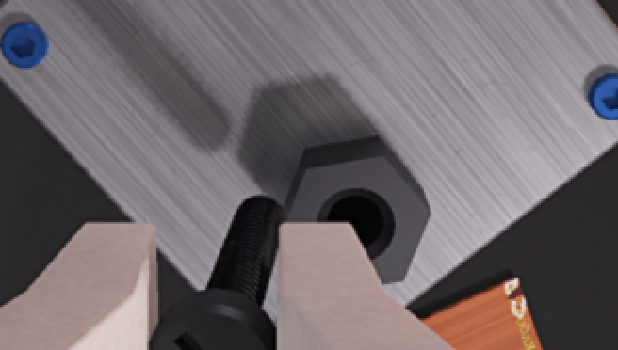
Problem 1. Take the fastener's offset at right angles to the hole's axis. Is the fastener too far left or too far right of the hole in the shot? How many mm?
Left, 11.0 mm
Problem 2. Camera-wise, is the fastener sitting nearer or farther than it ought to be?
nearer
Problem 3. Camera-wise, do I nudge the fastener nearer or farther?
farther
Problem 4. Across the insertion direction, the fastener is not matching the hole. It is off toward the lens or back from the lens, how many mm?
Toward the lens, 1.6 mm.
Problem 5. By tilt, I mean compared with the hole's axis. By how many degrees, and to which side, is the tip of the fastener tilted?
4° to the right
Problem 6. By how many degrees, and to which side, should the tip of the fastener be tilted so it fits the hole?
4° to the left
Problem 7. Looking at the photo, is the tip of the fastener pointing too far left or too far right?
It's pointing too far right.
